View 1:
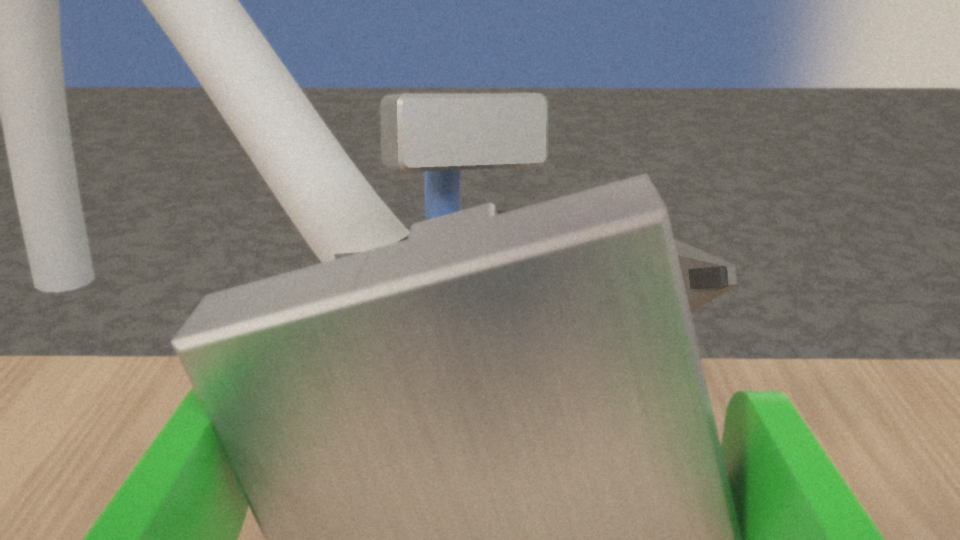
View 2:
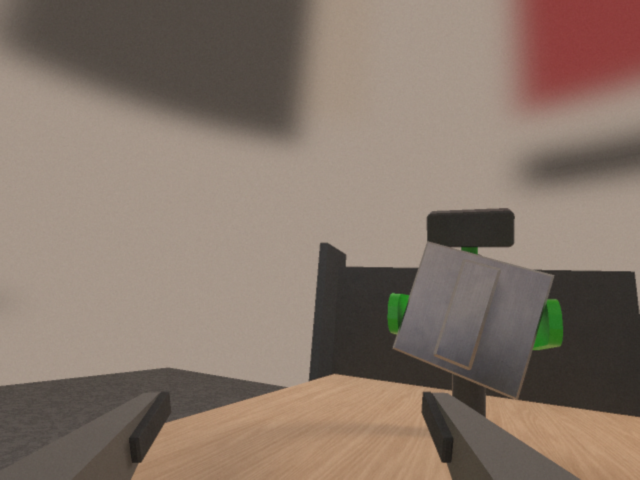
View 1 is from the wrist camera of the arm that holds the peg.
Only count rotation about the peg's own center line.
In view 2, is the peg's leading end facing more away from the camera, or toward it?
Toward
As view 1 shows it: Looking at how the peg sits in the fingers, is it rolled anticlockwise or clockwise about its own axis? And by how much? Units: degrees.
17° anticlockwise
